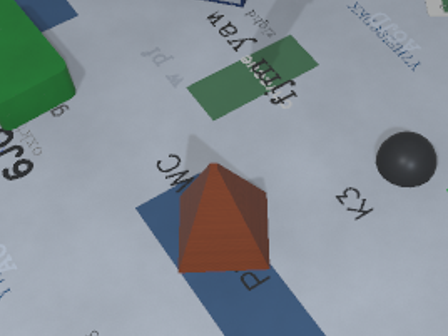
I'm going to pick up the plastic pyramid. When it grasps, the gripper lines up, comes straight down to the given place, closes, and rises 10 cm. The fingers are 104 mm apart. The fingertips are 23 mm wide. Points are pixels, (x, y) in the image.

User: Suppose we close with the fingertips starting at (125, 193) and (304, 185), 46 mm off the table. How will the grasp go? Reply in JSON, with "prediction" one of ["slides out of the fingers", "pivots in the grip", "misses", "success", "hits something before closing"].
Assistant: {"prediction": "success"}
